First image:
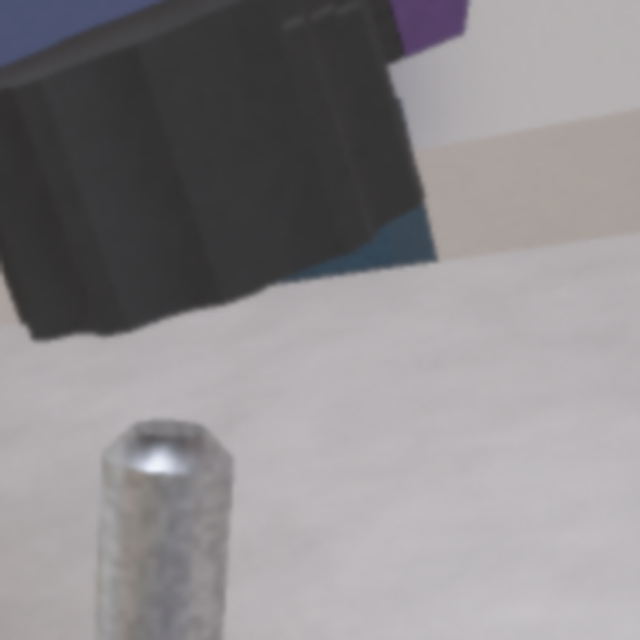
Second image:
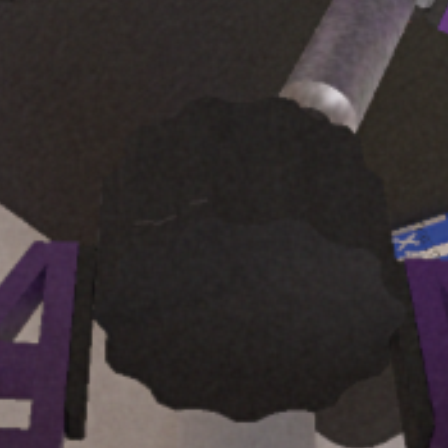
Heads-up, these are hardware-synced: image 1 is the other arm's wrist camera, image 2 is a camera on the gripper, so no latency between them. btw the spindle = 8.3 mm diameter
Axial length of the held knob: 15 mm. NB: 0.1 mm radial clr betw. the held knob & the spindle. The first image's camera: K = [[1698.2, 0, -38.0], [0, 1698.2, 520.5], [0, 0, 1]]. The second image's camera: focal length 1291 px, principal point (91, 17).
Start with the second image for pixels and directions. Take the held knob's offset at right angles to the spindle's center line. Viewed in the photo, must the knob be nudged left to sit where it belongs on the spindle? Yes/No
No
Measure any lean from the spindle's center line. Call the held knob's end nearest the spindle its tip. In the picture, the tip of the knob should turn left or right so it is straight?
right
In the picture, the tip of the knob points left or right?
left
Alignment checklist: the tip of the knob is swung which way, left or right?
left
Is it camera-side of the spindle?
No.
